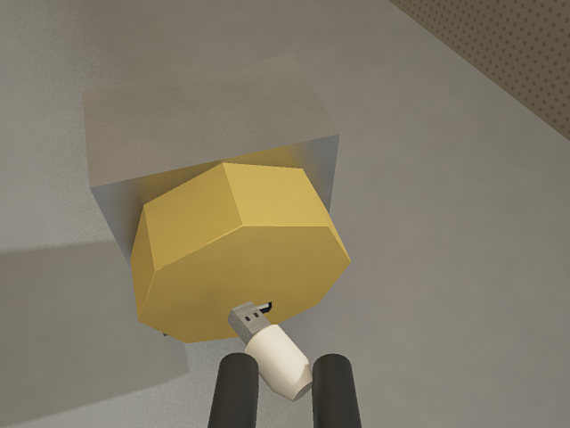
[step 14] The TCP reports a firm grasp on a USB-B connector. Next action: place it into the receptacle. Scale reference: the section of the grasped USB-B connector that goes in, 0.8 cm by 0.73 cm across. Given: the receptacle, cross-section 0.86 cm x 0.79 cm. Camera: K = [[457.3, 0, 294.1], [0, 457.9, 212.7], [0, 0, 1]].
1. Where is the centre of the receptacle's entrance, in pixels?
(261, 309)

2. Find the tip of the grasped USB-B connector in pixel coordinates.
(237, 311)

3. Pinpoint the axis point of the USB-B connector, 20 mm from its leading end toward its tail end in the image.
(277, 359)

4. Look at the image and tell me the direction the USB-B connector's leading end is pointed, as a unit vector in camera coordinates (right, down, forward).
[-0.64, -0.60, 0.48]

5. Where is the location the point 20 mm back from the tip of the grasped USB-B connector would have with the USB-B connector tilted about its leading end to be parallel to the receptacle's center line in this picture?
(254, 372)

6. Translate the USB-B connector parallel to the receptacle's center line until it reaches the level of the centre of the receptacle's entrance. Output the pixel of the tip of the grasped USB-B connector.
(228, 276)

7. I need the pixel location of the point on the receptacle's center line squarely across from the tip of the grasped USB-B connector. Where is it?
(270, 340)

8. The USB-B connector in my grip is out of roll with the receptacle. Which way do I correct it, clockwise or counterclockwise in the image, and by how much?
Counterclockwise, by 26°.

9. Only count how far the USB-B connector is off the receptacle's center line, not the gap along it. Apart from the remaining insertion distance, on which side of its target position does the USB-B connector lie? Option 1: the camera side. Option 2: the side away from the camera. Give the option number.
1

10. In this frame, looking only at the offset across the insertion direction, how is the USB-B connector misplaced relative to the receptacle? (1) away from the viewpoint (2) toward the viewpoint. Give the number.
2

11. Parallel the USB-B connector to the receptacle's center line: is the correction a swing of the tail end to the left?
Yes
